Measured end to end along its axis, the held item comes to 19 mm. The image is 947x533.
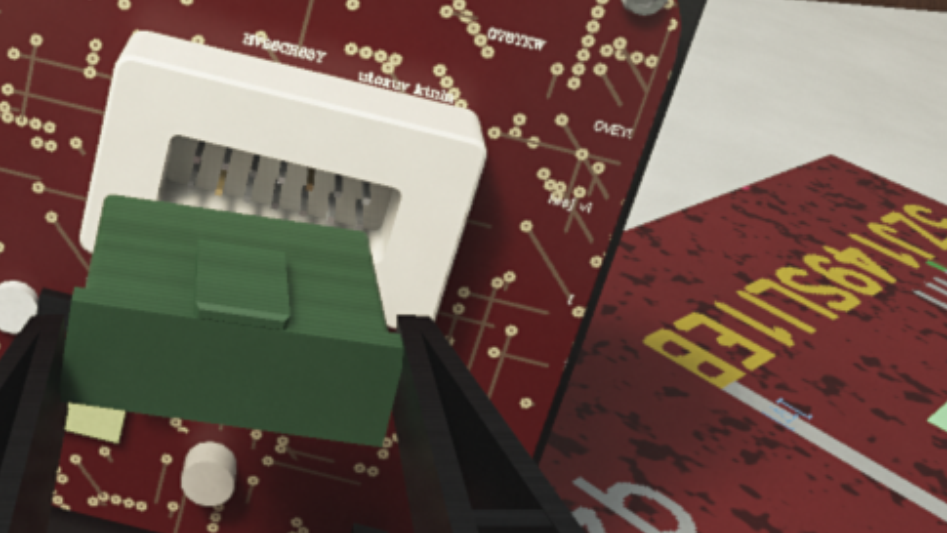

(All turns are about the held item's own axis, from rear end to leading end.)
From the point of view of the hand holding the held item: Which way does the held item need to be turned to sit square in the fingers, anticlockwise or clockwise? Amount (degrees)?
anticlockwise, 9 deg
